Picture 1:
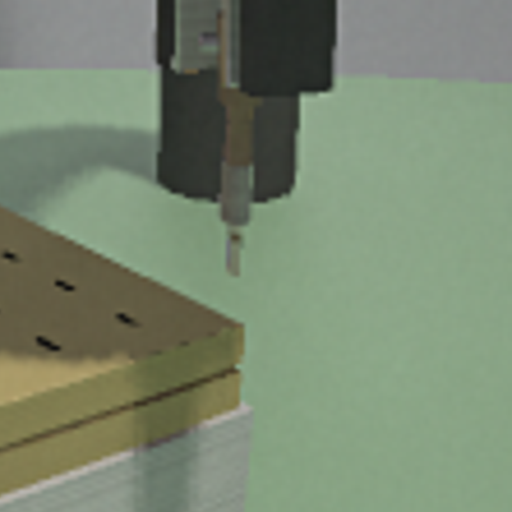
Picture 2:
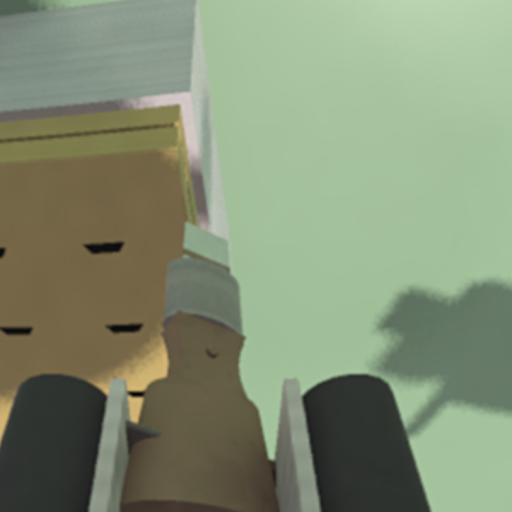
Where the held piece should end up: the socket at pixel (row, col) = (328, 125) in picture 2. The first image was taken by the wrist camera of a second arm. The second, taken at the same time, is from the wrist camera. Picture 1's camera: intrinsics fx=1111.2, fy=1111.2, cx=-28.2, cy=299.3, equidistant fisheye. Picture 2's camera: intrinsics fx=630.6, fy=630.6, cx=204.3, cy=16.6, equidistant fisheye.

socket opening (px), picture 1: (46, 344)
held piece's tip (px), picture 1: (232, 270)
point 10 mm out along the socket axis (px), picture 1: (45, 289)
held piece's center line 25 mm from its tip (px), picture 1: (239, 122)
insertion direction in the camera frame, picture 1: [0.04, 0.92, 0.39]
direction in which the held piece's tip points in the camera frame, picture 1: [0.04, 0.92, 0.39]
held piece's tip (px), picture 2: (203, 235)
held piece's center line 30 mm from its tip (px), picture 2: (203, 417)
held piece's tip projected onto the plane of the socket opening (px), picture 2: (204, 187)
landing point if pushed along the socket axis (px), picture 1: (228, 340)

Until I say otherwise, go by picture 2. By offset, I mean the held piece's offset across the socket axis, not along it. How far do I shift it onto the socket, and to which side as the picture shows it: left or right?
10 mm to the left

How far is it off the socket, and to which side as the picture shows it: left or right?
10 mm to the right

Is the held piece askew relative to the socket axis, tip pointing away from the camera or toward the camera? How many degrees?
away, 0.1°

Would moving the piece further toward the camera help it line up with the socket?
No

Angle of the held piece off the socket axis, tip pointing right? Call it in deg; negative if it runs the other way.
0.0

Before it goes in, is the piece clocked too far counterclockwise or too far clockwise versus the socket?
clockwise

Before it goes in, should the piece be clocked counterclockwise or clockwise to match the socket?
counterclockwise
